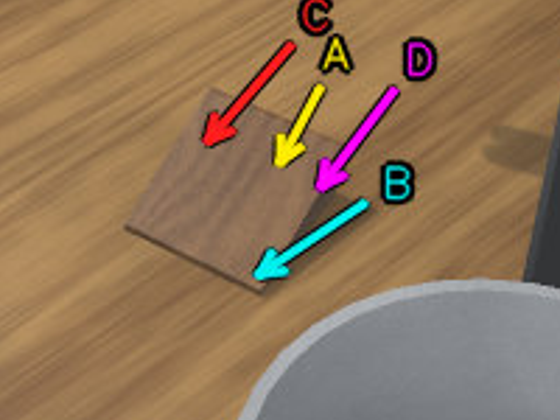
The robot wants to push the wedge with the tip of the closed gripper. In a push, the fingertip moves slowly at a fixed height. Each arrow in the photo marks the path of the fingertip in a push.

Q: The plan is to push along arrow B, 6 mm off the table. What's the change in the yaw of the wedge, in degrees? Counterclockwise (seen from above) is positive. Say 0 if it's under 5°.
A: -14
